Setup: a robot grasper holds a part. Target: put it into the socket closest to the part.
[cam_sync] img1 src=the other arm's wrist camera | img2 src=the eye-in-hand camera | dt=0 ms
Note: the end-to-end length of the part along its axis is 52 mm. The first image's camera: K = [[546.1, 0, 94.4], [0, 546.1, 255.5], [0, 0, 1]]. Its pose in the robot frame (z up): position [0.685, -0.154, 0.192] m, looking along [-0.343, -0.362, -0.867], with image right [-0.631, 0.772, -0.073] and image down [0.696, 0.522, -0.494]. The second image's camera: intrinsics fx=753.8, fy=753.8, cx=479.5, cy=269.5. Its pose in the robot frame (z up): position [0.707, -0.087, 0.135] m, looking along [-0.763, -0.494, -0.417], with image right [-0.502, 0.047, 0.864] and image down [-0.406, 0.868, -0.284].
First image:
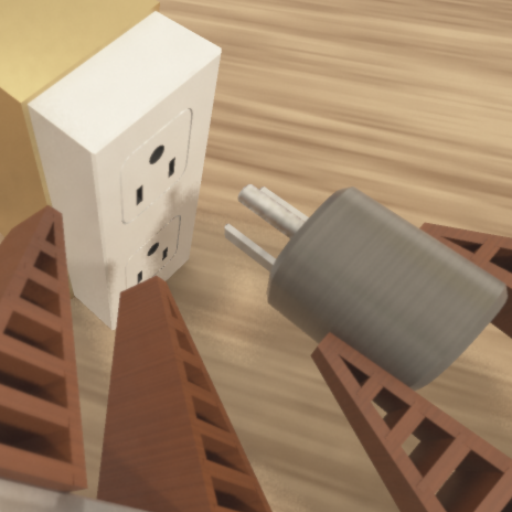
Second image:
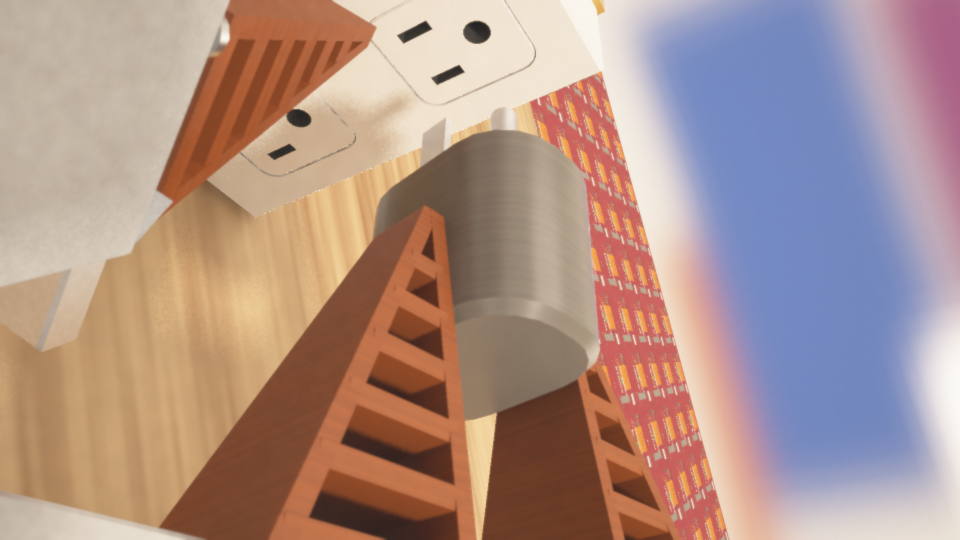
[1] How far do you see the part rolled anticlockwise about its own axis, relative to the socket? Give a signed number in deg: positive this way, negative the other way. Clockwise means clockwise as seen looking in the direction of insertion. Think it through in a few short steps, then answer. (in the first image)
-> Across its tip, its midline runs from [223, 223] to [263, 181]
Matched to the socket, that would run from [223, 220] to [262, 185]
So it's rolled about 13° anticlockwise
So: 13
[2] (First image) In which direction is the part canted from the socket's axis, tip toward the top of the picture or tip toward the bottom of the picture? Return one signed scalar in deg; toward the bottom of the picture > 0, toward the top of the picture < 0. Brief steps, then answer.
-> Tip at [243, 202]
50 mm back along its center line: [438, 344]
If it were straight, that would be at [441, 341]
The difference has a component of 4.4 px toward the bottom of the picture
At about 5.13 px/mm, that's 4.4 / 5.13 = 0.9 mm
Its rear end leans asin(0.9 / 50) = 1° that way, so its tip points toward the top of the picture
So: -1
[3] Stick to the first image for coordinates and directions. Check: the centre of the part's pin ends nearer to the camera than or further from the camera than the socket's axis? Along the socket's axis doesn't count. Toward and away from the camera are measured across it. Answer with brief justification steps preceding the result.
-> The first image: tip at [243, 202], socket at [156, 169]
The second image: tip at [480, 131], socket at [452, 44]
Let g be the gap along the axis, d the offset away from the first image's camera, and s the offset downward in the first image
s ≈ -5.7 mm
In the first image it looks 21.4 mm out along the axis: 0.91 g + 0.41 d + 0.01 s = 21.4
In the second image it looks 15.3 mm out along the axis: 0.62 g + 0.72 d - 0.31 s = 15.3
Solving: g = 24.7 mm, d = -2.5 mm
So: Nearer
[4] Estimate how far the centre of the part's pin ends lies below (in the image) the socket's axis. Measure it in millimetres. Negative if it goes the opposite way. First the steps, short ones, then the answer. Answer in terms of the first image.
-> Tip at [243, 202], socket at [156, 169]
Gap along the axis ≈ 24.5 mm
Pushed straight in, it lands at [166, 149]
Its miss has a component of 22.4 px toward the top of the picture
Scale that way ≈ 3.94 px/mm
Offset = 22.4 / 3.94 = 5.7 mm
So: -5.7
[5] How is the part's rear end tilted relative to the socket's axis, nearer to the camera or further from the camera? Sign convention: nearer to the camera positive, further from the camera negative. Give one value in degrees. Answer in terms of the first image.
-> 1
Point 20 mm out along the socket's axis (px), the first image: [215, 212]
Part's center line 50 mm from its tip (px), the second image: [473, 364]
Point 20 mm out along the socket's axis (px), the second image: [449, 111]
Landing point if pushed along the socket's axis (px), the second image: [481, 47]
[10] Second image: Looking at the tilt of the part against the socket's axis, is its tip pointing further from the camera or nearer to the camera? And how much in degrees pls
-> Further, 1°
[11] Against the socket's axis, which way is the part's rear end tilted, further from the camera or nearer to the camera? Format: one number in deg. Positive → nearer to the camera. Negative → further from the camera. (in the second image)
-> 1
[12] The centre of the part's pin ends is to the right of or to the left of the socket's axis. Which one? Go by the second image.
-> Right
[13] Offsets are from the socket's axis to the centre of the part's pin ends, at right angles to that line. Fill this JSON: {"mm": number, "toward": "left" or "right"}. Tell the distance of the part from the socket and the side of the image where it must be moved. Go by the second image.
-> {"mm": 6.1, "toward": "left"}
